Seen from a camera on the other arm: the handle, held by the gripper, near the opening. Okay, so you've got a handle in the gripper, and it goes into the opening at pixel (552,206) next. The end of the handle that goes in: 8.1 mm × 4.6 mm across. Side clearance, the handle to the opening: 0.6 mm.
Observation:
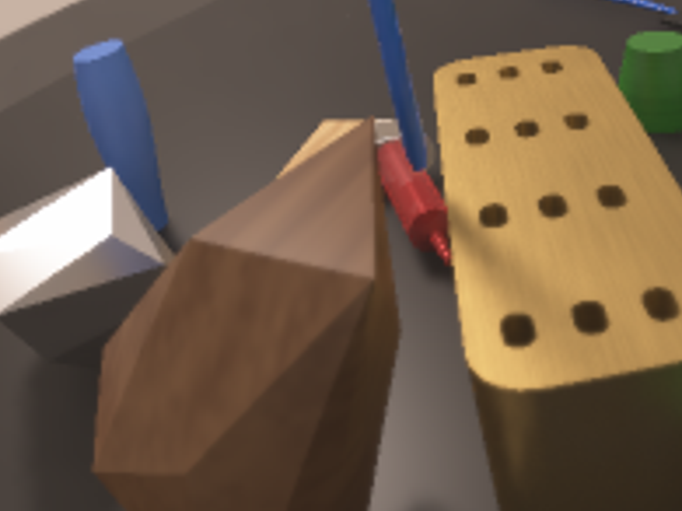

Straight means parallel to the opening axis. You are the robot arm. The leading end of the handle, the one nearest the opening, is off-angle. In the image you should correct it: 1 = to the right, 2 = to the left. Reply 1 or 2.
2
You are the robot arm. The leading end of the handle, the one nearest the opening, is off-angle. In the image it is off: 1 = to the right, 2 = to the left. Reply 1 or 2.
1
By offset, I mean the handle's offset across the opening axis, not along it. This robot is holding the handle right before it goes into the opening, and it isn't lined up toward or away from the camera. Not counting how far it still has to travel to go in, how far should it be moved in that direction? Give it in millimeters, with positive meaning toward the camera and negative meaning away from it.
+14.4 mm
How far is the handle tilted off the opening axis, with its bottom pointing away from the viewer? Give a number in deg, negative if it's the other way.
-5
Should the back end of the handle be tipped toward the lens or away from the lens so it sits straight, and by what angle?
Toward the lens, 5°
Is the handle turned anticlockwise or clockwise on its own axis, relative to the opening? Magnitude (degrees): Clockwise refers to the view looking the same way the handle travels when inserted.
Can't tell exactly from this view: somewhere between 24 degrees clockwise and 15 degrees anticlockwise. I'd look again from closer, or from another side.
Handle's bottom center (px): (420, 166)
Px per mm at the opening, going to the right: 4.9
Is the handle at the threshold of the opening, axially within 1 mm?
No
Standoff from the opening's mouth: 5.7 mm
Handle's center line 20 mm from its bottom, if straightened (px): (405, 80)
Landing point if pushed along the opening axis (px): (424, 189)
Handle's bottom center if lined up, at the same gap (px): (550, 182)
